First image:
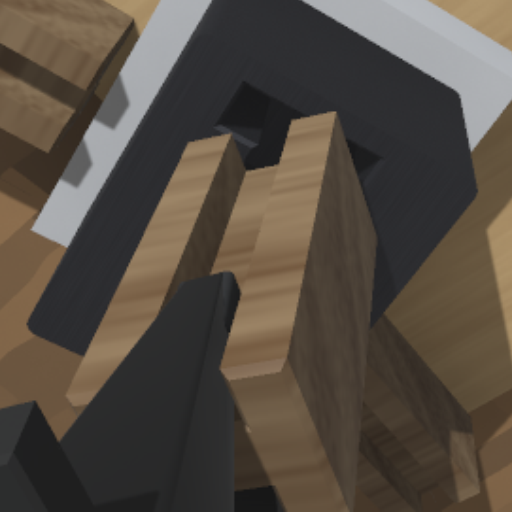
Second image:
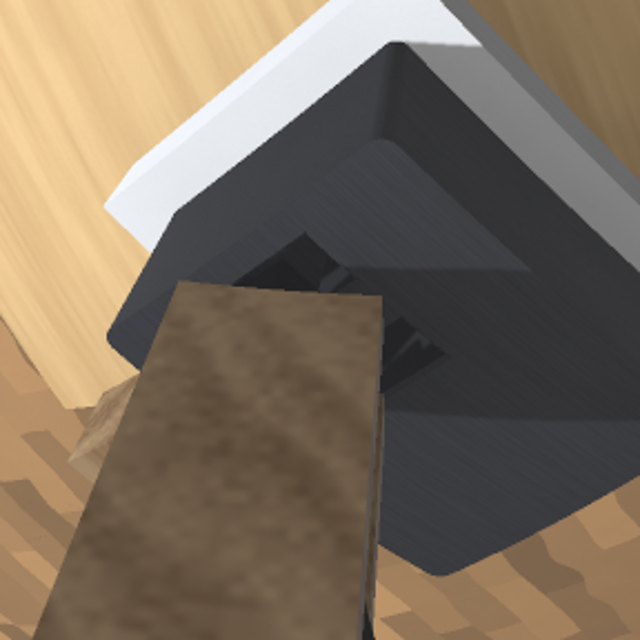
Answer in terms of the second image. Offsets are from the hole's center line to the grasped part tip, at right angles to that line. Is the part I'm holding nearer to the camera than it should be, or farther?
It's nearer than it should be.
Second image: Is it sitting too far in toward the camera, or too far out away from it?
Too far in toward the camera
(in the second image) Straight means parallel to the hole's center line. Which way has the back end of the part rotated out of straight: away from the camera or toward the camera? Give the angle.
Away from the camera, 3°
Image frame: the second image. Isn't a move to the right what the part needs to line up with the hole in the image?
Yes
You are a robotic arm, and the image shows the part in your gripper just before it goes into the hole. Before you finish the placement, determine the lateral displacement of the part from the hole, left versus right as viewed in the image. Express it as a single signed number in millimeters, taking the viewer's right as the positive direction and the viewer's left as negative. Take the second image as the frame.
-3.1 mm
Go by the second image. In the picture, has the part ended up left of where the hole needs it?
Yes
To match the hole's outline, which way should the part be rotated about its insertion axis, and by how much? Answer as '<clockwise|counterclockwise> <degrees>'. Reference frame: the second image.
counterclockwise 43
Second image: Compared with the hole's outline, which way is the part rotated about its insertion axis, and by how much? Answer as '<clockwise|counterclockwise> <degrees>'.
clockwise 43
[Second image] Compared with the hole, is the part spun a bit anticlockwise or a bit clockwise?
clockwise
